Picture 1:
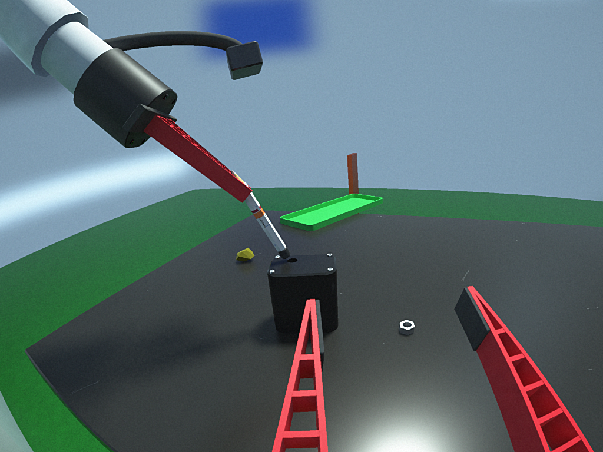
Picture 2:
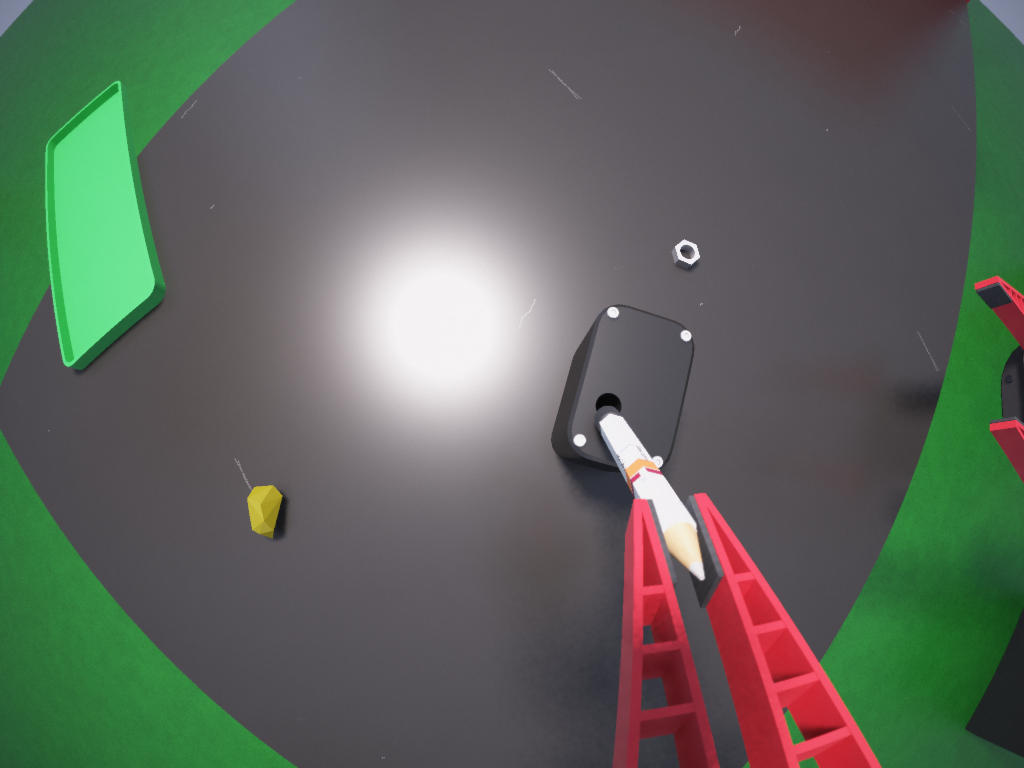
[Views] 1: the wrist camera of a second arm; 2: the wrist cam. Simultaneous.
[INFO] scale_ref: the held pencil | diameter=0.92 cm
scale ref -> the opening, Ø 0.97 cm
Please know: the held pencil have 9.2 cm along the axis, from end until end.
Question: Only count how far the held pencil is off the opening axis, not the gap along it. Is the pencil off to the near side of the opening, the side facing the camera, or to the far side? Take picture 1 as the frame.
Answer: far
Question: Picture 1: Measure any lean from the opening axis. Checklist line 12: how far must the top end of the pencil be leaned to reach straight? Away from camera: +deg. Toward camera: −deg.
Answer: 4°
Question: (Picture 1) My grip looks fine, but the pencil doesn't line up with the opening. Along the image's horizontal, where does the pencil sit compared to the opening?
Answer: To the left of it.
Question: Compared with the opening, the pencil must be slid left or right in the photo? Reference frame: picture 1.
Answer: Right
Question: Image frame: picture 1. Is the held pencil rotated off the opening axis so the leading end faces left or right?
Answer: right
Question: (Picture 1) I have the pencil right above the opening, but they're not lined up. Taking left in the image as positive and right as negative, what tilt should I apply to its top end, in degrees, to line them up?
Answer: -24°
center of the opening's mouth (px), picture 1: (292, 260)
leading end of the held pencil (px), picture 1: (286, 256)
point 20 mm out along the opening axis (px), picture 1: (290, 240)
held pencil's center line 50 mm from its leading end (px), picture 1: (257, 211)
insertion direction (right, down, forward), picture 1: [0.08, 0.95, 0.31]
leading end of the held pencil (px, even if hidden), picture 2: (606, 417)
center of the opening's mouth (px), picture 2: (608, 406)
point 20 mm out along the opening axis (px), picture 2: (621, 398)
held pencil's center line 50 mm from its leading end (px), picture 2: (644, 480)
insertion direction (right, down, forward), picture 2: [-0.02, 0.16, 0.99]
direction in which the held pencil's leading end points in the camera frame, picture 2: [-0.02, -0.26, 0.96]
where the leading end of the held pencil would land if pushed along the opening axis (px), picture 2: (604, 418)
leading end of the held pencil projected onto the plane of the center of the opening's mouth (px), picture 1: (287, 260)
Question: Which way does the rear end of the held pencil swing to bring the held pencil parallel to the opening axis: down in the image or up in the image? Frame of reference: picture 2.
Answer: up
